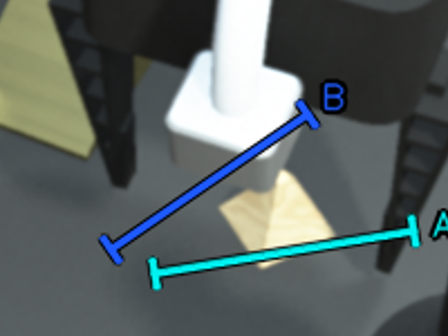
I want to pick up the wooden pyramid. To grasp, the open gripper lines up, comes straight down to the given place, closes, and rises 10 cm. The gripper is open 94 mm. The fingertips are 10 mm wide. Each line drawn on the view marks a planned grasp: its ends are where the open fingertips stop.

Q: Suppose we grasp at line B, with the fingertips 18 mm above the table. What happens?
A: The fingers miss it, and close on air.
